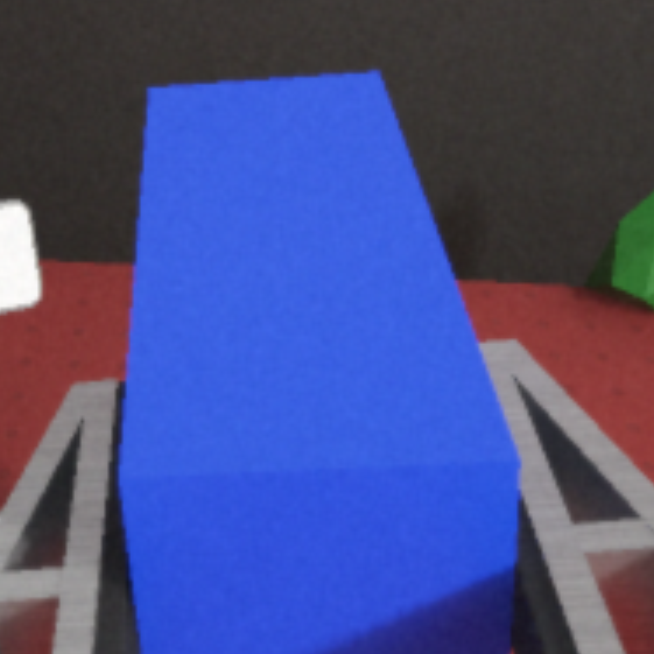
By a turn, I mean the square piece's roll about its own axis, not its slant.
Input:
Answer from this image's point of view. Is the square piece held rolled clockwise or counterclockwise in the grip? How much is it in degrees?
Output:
clockwise, 3°

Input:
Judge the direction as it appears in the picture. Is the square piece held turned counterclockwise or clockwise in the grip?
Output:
clockwise

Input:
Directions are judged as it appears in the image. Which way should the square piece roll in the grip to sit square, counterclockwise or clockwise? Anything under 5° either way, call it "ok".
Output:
ok

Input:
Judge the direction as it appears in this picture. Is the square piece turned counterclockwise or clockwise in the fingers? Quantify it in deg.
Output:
clockwise, 3°
